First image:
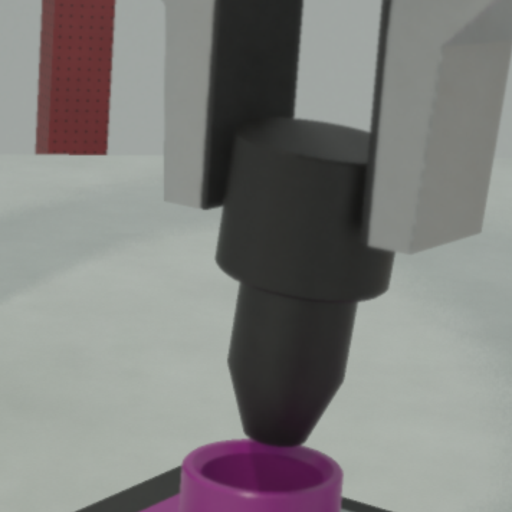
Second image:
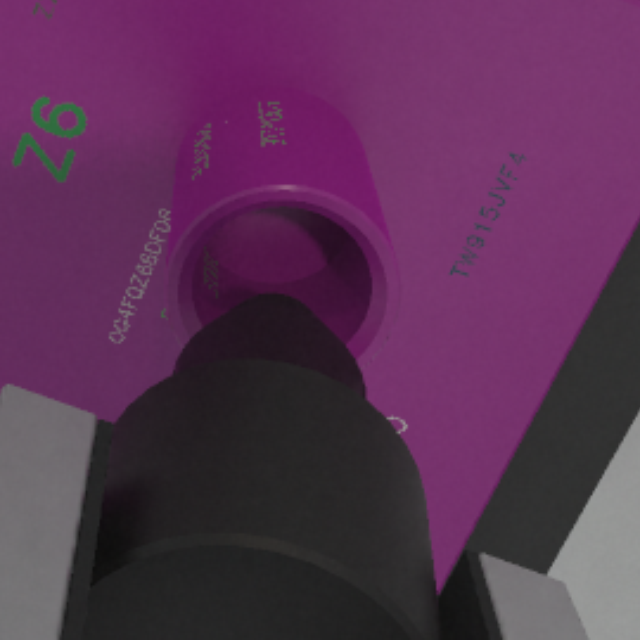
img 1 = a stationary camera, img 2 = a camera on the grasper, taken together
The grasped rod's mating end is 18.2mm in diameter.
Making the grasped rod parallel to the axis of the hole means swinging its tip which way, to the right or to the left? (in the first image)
Right

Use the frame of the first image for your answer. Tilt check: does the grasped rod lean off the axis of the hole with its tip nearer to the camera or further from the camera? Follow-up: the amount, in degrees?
Further, 3°

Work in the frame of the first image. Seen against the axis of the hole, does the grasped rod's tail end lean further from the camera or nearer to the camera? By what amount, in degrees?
Nearer, 3°

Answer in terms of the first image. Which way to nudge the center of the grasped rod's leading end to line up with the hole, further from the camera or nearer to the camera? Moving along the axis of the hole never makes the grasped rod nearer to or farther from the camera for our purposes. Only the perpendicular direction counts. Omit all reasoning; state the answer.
Nearer

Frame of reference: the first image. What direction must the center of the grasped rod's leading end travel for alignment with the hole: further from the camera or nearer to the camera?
Nearer

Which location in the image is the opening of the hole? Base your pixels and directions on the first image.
[263, 465]

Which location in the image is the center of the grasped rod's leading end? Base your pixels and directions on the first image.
[275, 434]

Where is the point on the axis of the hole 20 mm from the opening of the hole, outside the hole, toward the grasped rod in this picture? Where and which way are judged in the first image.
[273, 341]

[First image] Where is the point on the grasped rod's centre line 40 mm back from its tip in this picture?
[316, 186]

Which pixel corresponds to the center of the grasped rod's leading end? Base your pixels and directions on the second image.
[273, 337]

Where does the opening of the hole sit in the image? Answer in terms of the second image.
[282, 295]

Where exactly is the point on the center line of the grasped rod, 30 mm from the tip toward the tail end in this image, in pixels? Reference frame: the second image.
[254, 537]

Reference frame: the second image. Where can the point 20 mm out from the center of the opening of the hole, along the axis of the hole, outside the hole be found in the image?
[292, 412]

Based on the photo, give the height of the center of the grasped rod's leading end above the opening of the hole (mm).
4.6 mm

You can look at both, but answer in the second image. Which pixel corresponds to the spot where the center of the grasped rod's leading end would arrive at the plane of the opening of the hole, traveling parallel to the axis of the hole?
[271, 313]

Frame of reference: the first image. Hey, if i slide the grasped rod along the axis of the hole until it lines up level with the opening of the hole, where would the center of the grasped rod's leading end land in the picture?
[272, 462]
